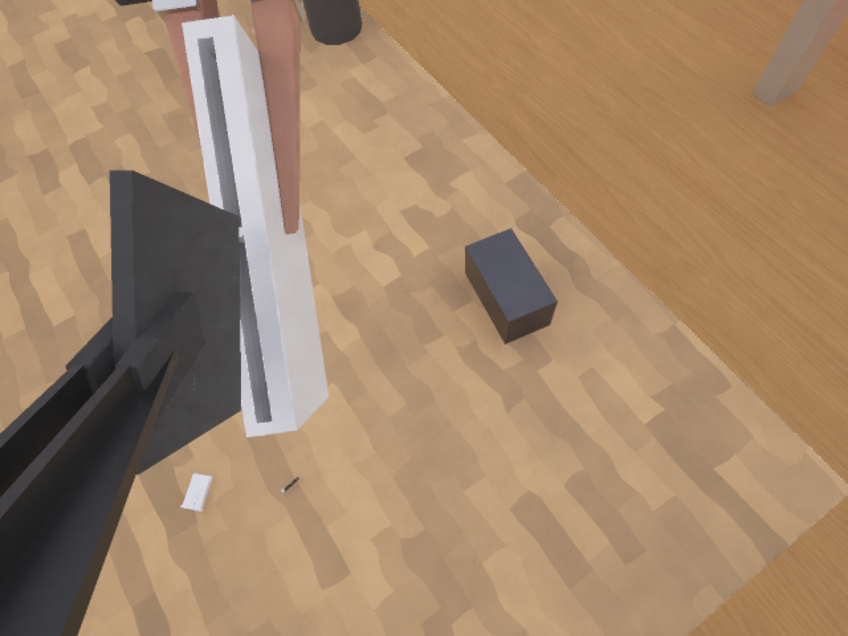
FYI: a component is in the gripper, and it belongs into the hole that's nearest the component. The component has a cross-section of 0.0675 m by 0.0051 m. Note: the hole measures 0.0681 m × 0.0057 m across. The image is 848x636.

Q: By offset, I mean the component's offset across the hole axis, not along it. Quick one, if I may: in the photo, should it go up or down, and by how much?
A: Down, 7 mm

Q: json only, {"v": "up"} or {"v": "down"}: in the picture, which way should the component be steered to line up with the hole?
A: {"v": "down"}

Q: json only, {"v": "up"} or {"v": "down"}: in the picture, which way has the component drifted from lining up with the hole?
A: {"v": "up"}

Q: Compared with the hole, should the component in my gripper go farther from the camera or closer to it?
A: It should go closer to the camera.

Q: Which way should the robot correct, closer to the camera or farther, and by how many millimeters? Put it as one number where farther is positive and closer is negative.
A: -2 mm

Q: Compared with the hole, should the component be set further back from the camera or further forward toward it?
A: Further forward

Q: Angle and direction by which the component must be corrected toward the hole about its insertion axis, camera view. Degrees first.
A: 8° counterclockwise

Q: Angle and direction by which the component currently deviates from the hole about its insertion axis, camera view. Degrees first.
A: 8° clockwise

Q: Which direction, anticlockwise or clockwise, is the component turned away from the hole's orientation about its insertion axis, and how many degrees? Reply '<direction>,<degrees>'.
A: clockwise,8
